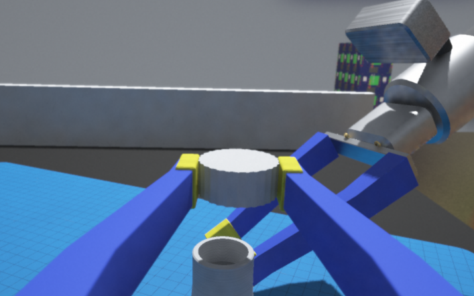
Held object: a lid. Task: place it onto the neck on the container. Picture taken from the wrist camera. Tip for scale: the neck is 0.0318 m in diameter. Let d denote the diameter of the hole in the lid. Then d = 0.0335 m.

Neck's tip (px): (223, 250)
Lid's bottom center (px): (237, 191)
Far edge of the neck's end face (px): (224, 236)
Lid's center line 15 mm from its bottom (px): (238, 161)
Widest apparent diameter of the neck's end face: 59 px
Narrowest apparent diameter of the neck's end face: 31 px
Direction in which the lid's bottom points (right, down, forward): [-0.03, 0.96, 0.29]
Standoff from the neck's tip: 34 mm
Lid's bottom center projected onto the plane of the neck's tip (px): (235, 254)
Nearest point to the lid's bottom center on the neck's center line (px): (224, 189)

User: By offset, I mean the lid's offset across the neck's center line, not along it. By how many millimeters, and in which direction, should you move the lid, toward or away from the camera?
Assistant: 3 mm away from the camera

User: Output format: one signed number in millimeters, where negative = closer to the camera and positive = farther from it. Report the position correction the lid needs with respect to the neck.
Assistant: 3

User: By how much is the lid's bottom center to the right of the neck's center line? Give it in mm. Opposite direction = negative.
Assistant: 6

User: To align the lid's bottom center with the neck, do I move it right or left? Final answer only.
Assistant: Left
